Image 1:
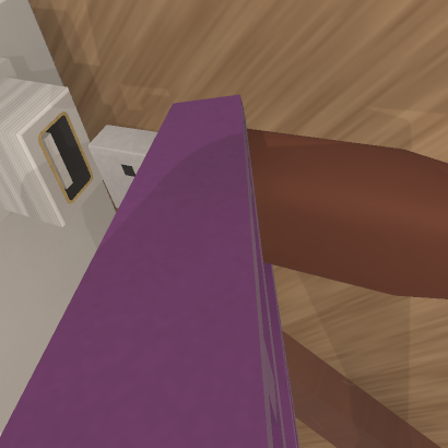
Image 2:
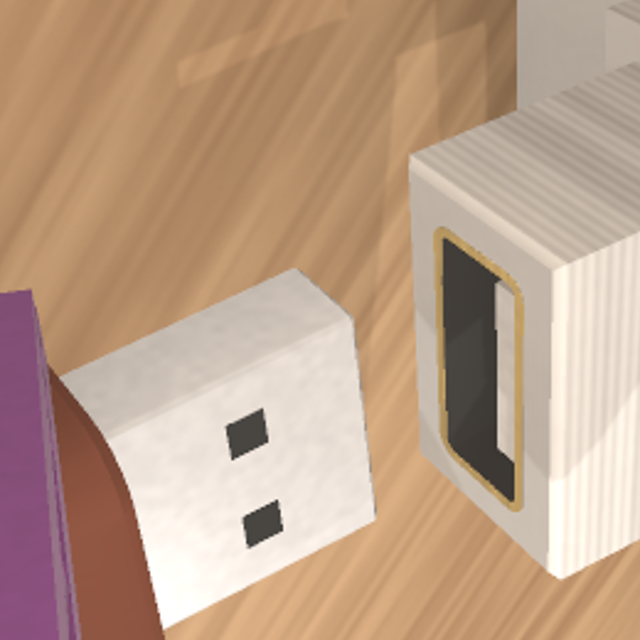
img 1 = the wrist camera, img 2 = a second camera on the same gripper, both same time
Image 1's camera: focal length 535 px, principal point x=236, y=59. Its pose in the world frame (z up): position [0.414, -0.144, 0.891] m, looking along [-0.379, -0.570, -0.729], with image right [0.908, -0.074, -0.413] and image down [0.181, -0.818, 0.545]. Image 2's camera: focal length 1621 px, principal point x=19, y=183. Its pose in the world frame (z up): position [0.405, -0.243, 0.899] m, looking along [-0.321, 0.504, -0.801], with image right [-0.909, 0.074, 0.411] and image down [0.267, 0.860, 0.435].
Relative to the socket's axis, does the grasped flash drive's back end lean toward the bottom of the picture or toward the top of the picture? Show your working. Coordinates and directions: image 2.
Tip at x=339, y=394
10 mm back along its center line: x=140, y=492
If it were straight, that would be at x=139, y=485
The difference has a component of 6.3 px toward the bottom of the picture
At about 24.09 px/mm, that's 6.3 / 24.09 = 0.3 mm
Its back end leans asin(0.3 / 10) = 2° that way, so its tip points toward the top of the picture
Final answer: Down
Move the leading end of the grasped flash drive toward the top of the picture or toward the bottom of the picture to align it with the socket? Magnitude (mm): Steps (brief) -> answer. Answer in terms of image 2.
Tip at x=339, y=394, socket at x=479, y=372
Gap along the axis ≈ 6.5 mm
Pushed straight in, it lands at x=461, y=339
Its miss has a component of 37.5 px toward the top of the picture
Scale that way ≈ 22.8 px/mm
Offset = 37.5 / 22.8 = 1.6 mm
Final answer: Down, 1.6 mm
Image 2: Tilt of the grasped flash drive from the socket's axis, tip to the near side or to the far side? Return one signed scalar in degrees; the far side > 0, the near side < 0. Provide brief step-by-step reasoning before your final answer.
If it were straight, the grasped flash drive would be seen about 67° from end-on
It's seen about 69° from end-on
Its back end leans 69 - 67 = 2° to the far side, so its tip points to the near side
Final answer: -2
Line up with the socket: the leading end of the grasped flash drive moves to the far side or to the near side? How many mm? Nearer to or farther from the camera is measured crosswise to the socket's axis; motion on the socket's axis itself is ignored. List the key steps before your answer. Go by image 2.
Image 2: tip at x=339, y=394, socket at x=479, y=372
Image 1: tip at x=110, y=166, socket at x=67, y=158
Let g be the gap along the axis, d the offset away from image 2's camera, and s the offset downward in image 2
s ≈ -1.6 mm
In image 2 it looks 5.8 mm out along the axis: 0.89 g + 0.46 d + 0.01 s = 5.8
In image 1 it looks -0.3 mm across the axis (down is positive): -0.99 d + 0.14 s = -0.3
Solving: g = 6.5 mm, d = 0.1 mm
Final answer: Near side, 0.1 mm
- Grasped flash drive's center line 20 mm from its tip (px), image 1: x=238, y=191
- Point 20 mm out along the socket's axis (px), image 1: x=187, y=187
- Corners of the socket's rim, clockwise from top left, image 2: x=440, y=232, x=515, y=288, x=515, y=506, x=447, y=444
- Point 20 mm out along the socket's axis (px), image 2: x=82, y=556
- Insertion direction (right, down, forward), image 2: [0.90, -0.35, 0.27]
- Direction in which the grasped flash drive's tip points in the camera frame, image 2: [0.89, -0.38, 0.24]
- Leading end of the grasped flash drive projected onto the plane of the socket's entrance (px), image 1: x=75, y=158
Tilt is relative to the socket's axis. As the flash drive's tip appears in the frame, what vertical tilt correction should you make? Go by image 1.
Tip tilted up
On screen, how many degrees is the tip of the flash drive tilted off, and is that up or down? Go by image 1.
2°, down
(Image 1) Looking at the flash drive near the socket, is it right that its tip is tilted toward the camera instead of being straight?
No
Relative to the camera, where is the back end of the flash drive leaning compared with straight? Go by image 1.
Toward the camera
